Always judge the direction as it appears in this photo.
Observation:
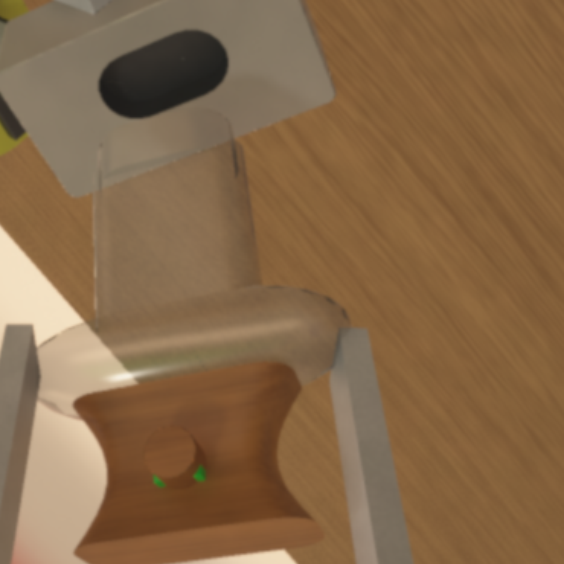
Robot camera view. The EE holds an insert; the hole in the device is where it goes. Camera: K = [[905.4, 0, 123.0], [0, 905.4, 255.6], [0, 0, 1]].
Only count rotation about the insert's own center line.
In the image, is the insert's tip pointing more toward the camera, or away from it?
away

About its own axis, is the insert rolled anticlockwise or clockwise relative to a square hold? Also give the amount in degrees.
17 degrees anticlockwise
